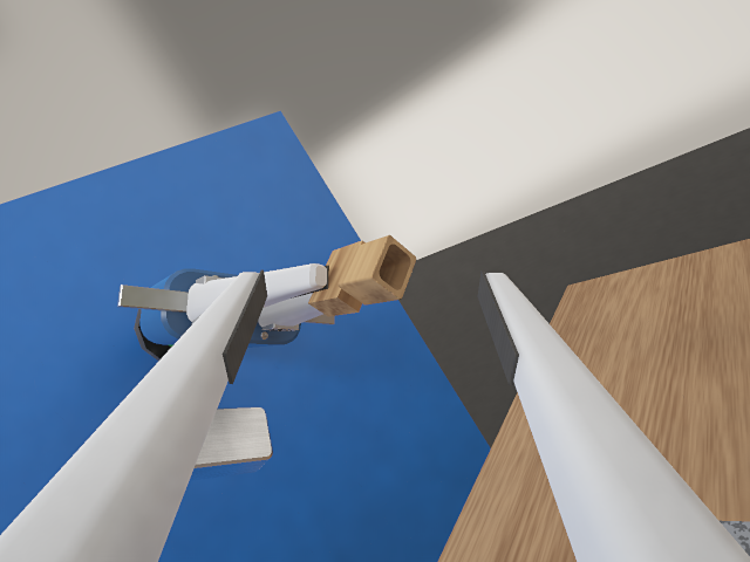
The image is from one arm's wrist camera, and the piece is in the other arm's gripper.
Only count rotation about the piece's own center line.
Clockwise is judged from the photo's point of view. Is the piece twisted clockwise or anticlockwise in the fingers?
Clockwise

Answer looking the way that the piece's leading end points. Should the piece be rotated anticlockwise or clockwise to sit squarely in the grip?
Clockwise

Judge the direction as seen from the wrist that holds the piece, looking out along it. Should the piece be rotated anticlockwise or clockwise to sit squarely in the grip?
Clockwise
